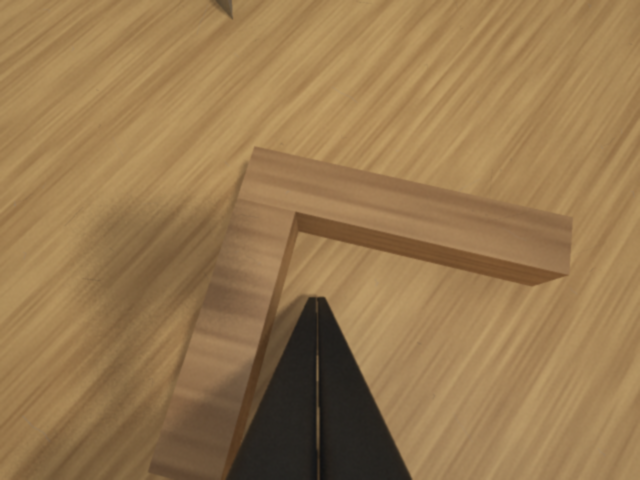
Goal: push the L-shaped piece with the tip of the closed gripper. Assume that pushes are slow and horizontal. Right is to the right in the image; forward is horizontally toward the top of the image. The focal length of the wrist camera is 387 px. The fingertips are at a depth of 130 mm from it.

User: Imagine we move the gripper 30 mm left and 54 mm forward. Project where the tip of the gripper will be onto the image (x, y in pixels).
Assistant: (238, 161)

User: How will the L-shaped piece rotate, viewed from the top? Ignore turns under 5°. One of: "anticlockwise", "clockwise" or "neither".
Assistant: clockwise

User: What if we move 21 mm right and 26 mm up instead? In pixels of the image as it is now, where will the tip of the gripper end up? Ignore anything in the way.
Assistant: (393, 295)
